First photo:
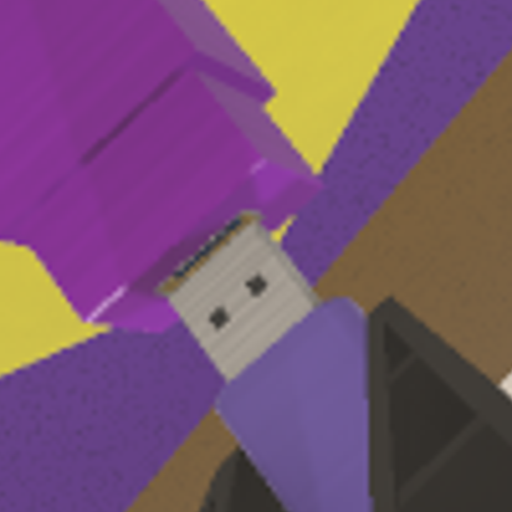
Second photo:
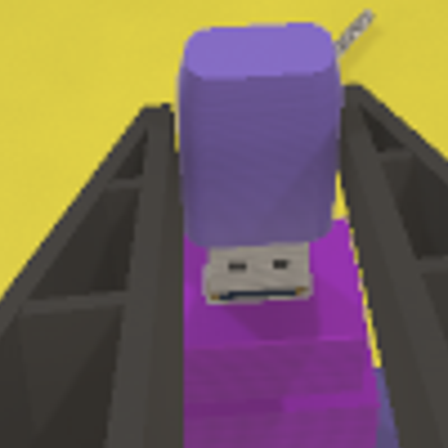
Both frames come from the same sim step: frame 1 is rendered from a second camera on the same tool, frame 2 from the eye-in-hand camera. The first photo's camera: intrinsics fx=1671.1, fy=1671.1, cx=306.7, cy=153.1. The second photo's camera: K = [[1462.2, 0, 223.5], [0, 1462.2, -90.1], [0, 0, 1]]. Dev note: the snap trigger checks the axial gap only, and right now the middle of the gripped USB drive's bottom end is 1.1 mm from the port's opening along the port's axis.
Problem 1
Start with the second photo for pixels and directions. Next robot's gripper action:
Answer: It's lined up and straight, so slide it straight in.
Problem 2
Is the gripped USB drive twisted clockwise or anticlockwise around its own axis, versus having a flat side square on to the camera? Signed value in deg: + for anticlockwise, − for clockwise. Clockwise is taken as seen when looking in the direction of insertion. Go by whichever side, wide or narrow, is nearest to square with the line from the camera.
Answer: +5.4
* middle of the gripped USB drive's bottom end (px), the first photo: [215, 261]
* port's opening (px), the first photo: [209, 253]
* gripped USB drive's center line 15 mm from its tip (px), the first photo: [298, 373]
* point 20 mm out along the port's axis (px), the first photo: [321, 403]
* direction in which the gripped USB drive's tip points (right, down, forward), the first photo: [-0.58, -0.73, 0.36]
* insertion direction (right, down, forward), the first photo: [-0.58, -0.73, 0.36]
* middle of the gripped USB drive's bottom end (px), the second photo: [257, 275]
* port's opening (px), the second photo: [257, 280]
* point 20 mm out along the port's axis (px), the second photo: [257, 183]
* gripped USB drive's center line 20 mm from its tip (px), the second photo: [258, 178]
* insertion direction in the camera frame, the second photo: [0.01, 0.74, 0.68]
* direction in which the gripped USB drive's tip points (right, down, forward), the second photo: [0.01, 0.73, 0.68]
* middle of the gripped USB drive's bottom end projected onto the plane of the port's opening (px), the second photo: [257, 280]
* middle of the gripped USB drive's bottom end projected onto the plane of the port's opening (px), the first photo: [209, 253]
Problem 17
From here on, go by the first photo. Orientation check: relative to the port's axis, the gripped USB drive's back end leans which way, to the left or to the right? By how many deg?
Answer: 0.3° left
